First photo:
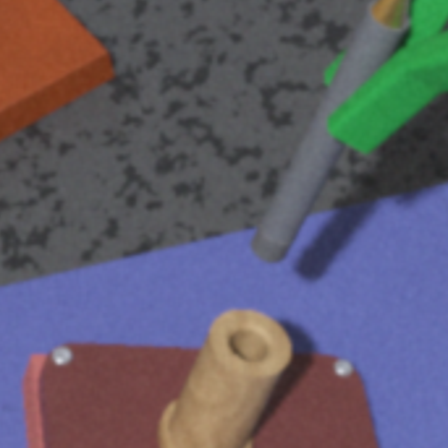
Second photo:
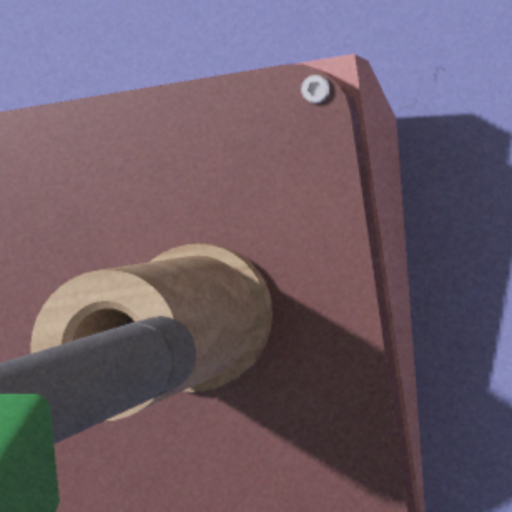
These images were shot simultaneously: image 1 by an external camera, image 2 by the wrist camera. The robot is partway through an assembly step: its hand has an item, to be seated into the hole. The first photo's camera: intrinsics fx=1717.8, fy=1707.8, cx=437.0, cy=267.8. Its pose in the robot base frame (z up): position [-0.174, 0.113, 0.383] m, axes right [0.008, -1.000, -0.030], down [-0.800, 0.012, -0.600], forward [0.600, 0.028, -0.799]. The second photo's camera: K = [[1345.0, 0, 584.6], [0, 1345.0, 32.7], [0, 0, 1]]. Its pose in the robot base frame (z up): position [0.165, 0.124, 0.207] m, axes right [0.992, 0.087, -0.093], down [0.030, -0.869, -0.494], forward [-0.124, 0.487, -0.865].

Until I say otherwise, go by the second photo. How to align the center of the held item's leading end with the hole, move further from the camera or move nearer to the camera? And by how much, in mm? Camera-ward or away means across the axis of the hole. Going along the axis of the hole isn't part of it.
further, 14.8 mm
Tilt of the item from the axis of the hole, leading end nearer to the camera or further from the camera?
nearer
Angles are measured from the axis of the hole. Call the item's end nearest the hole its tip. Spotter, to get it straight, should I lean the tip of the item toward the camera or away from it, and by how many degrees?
Away from the camera, 2°
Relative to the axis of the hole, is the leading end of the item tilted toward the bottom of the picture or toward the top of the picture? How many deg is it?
0°
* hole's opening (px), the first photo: (250, 342)
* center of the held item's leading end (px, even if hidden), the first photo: (267, 250)
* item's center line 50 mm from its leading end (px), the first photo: (334, 120)
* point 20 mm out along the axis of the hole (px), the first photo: (273, 294)
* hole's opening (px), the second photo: (104, 345)
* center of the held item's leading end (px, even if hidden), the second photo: (162, 353)
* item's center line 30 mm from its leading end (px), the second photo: (58, 392)
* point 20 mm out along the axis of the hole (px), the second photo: (44, 363)
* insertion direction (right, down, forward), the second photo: [0.03, 0.11, 0.99]
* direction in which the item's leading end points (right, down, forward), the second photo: [0.06, 0.09, 0.99]
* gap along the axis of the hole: 19.1 mm
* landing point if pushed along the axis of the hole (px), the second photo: (207, 336)
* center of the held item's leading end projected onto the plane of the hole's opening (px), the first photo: (246, 296)
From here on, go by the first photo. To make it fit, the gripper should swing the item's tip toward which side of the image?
Right
